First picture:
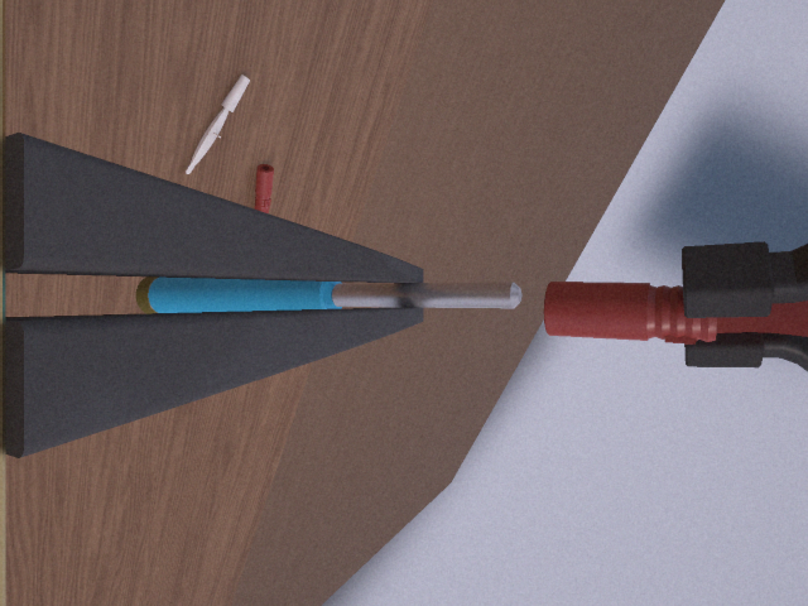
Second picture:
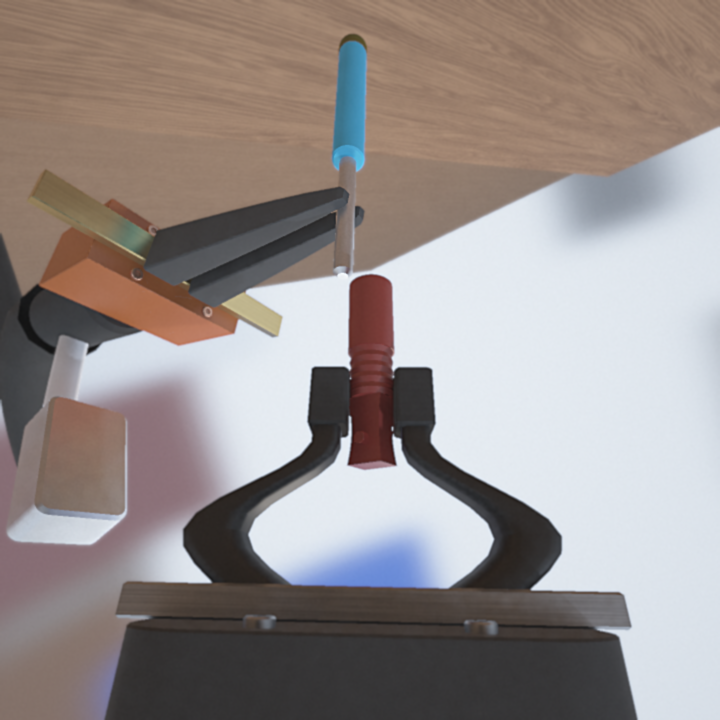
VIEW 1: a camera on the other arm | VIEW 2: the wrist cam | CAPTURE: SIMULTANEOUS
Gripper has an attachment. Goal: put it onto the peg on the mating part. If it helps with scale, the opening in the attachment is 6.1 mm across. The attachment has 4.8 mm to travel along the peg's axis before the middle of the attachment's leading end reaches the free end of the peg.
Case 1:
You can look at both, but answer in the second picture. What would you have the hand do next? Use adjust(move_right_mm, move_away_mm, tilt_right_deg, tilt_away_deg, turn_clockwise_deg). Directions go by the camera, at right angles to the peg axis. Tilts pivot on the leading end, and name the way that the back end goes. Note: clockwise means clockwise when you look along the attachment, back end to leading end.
adjust(-8.0, 2.2, -1, -1, 0)
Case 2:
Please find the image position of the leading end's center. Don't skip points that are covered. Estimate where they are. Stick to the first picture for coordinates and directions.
(549, 308)
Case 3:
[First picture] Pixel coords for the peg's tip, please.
(519, 295)
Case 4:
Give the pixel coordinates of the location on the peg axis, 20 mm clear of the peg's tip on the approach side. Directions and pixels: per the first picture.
(616, 295)
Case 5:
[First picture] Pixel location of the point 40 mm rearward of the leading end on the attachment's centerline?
(752, 315)
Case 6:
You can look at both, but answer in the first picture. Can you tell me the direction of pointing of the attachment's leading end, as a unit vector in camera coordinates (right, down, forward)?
[-0.90, -0.03, 0.43]
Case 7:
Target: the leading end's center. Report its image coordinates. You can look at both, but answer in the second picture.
(370, 286)
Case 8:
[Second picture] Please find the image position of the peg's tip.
(342, 276)
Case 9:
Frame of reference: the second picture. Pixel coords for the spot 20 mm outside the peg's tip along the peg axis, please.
(340, 336)
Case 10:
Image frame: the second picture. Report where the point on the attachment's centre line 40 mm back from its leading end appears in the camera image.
(371, 424)
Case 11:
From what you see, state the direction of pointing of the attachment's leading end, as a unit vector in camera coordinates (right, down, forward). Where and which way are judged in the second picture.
[0.00, -0.91, 0.41]
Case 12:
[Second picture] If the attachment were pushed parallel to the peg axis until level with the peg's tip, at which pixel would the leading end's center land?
(370, 272)
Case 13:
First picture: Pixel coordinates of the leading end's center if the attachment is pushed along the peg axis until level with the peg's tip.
(528, 308)
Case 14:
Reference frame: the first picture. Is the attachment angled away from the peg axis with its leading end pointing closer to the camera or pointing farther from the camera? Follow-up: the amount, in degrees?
0°
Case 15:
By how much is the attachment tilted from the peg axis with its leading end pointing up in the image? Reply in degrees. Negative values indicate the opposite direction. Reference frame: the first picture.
1
